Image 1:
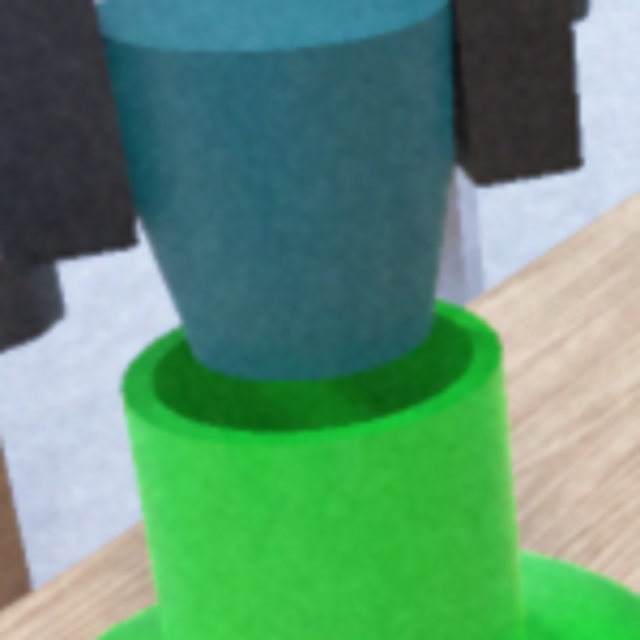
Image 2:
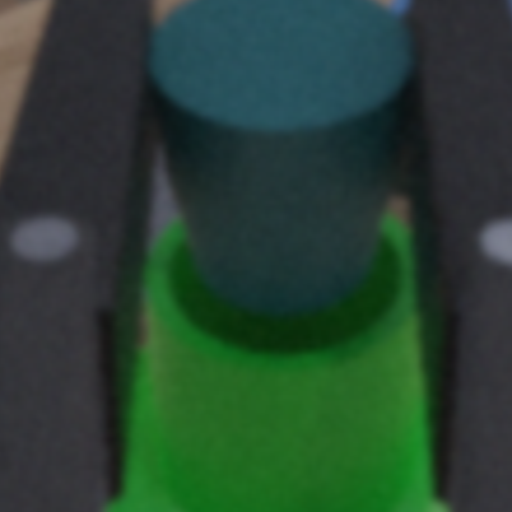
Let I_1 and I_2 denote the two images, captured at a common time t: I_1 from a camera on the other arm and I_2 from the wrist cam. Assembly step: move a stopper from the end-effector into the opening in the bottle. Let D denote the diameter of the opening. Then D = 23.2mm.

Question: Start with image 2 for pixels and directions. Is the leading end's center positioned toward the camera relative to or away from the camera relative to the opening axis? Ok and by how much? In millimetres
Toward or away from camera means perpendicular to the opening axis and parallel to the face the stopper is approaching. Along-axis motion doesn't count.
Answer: 0.0 mm
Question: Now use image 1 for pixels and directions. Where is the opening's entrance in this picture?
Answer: [315, 361]
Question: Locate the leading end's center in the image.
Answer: [313, 330]
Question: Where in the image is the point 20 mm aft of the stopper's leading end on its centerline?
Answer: [279, 66]
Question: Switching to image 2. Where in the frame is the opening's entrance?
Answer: [285, 271]
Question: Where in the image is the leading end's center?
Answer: [283, 252]
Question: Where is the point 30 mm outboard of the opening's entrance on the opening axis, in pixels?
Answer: [281, 19]
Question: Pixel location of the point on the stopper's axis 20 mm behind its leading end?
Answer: [281, 87]
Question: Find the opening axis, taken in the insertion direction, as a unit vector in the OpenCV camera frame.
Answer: [0.01, 0.81, 0.58]
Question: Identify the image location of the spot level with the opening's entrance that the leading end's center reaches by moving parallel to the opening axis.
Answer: [283, 271]
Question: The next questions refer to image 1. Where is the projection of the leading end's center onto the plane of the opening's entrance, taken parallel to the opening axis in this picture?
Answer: [317, 361]
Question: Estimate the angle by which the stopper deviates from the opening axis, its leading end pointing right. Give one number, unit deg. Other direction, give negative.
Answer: 0
